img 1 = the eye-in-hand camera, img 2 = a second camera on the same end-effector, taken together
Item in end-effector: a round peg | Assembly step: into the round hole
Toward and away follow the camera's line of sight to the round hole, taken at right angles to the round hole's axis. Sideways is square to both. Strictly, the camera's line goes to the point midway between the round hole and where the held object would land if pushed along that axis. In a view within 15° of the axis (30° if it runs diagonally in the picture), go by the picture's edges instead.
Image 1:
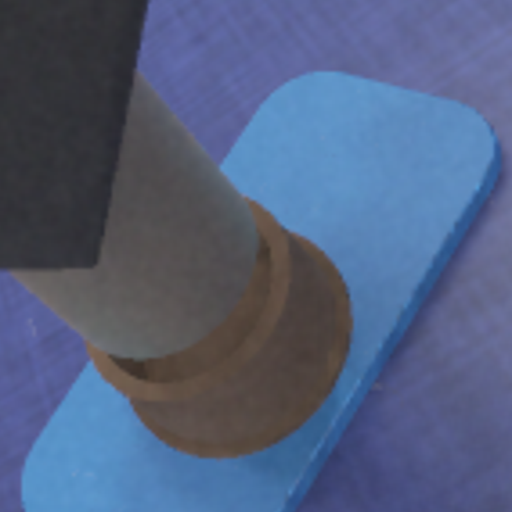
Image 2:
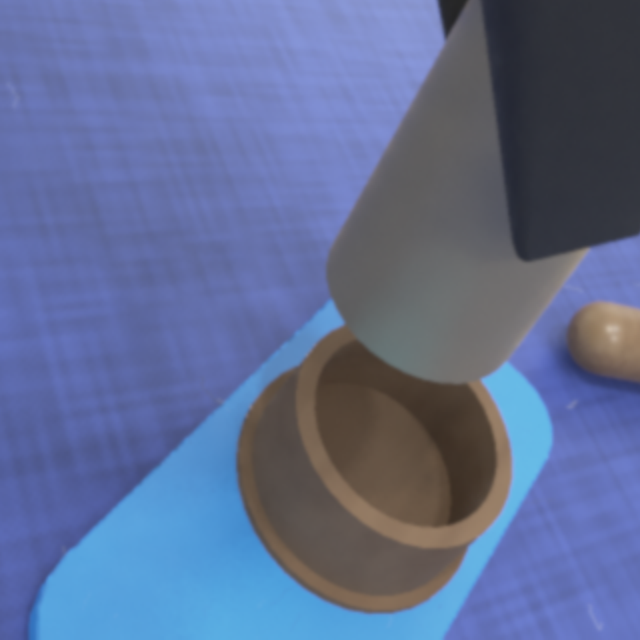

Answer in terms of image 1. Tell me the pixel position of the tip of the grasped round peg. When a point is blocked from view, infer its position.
(162, 265)
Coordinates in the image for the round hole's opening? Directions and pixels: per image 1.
(181, 290)
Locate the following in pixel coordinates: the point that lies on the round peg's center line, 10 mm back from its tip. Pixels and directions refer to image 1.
(129, 232)
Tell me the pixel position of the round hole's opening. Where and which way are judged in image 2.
(408, 425)
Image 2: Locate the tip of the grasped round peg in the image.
(418, 302)
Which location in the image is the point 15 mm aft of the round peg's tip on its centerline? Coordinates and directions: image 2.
(461, 235)
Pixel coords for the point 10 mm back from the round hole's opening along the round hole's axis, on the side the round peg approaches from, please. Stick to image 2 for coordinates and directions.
(441, 390)
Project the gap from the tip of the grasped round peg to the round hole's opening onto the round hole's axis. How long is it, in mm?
18.4 mm
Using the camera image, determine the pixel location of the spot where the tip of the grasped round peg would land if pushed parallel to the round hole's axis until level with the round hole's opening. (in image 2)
(360, 370)
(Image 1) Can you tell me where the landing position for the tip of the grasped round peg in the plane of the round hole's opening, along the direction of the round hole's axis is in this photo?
(225, 323)
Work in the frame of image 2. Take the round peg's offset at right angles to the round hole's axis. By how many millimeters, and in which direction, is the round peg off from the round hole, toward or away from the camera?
1.2 mm away from the camera
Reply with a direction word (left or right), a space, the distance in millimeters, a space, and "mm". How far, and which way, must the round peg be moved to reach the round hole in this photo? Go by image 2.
right 11.1 mm
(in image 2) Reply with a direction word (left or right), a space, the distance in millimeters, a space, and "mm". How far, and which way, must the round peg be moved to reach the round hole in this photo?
right 11.1 mm
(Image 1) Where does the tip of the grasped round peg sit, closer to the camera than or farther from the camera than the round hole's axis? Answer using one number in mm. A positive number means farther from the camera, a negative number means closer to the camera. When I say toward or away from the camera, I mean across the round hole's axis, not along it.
-11.1
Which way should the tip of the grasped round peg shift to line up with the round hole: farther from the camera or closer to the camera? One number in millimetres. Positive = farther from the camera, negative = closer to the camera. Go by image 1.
11.1
